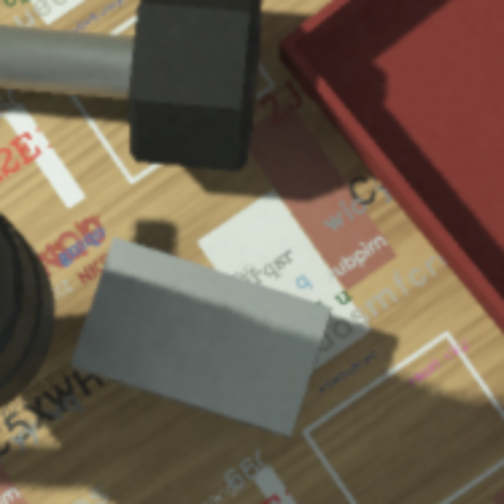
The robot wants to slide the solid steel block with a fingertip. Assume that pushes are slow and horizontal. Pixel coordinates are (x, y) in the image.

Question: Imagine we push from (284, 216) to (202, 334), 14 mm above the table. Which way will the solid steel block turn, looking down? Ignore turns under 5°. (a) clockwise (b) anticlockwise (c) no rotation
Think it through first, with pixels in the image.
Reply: In the image, it goes mostly down.
The center of mass is at (203, 339).
The push's line passes through the center of mass.
Pushing down, through the center of mass, slides it with almost no turn.
Answer: c
